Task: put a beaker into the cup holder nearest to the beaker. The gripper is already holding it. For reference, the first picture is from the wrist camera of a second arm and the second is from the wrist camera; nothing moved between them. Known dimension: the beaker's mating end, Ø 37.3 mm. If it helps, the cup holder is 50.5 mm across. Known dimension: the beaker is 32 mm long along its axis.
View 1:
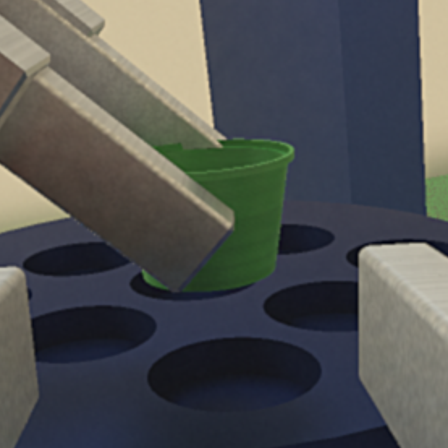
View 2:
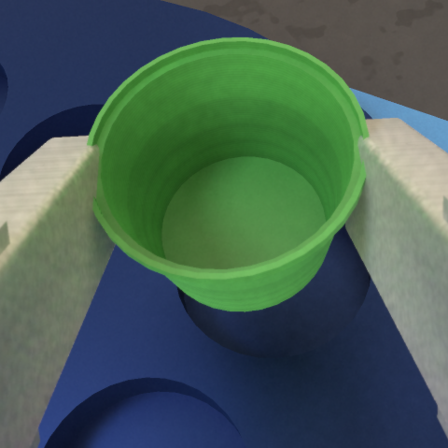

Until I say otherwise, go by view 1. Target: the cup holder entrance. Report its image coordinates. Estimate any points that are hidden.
(233, 370)
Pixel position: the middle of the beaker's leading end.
(209, 269)
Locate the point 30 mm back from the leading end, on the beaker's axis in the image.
(201, 163)
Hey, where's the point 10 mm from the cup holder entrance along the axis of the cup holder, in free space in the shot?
(232, 338)
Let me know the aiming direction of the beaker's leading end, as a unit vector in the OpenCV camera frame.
[0.08, 0.94, 0.34]
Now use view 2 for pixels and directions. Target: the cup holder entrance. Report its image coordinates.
(271, 260)
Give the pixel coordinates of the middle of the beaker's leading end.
(243, 228)
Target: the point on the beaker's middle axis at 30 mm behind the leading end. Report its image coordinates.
(225, 151)
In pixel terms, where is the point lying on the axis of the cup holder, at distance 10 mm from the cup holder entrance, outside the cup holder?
(268, 242)
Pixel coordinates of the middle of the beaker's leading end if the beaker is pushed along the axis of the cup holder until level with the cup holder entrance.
(255, 282)
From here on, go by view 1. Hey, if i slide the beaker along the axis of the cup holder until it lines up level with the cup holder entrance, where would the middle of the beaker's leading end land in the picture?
(215, 364)
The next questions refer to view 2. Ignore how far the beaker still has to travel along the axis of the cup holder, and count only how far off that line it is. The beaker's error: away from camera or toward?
Toward the camera.
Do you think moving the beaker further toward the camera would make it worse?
Yes
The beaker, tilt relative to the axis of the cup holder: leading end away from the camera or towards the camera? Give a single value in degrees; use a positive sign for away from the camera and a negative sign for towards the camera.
1
